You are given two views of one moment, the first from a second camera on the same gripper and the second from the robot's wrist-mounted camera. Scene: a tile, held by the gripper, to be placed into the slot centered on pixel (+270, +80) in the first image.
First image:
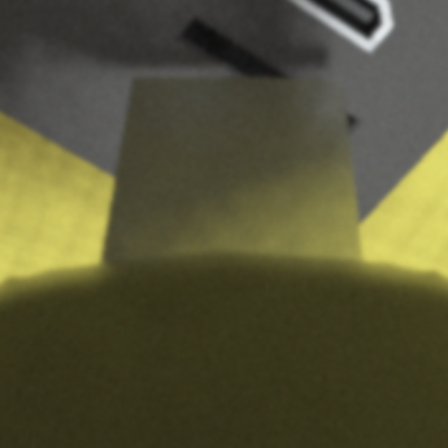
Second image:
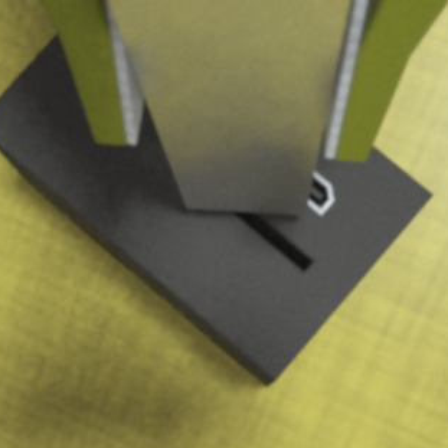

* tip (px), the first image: (237, 86)
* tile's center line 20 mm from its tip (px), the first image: (234, 168)
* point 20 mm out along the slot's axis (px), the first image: (277, 157)
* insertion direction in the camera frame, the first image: [-0.01, -0.52, 0.85]
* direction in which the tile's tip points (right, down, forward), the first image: [0.03, -0.52, 0.85]
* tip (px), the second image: (246, 205)
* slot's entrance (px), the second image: (264, 228)
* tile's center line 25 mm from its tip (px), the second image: (243, 170)
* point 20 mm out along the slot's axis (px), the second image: (267, 206)
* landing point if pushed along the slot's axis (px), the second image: (245, 214)
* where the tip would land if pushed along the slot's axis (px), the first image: (236, 60)
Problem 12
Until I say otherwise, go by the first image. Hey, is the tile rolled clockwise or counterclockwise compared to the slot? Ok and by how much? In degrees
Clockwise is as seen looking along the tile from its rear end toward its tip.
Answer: counterclockwise, 36°
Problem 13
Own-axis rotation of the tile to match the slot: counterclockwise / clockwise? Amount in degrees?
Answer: clockwise, 36°
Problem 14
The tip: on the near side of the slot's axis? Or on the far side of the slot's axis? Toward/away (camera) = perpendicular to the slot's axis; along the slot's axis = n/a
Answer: near side
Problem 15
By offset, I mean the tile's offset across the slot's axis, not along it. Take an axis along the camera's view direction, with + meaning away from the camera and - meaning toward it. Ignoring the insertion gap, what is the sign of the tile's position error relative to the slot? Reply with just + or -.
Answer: -
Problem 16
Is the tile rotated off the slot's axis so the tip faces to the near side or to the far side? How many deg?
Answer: 0°
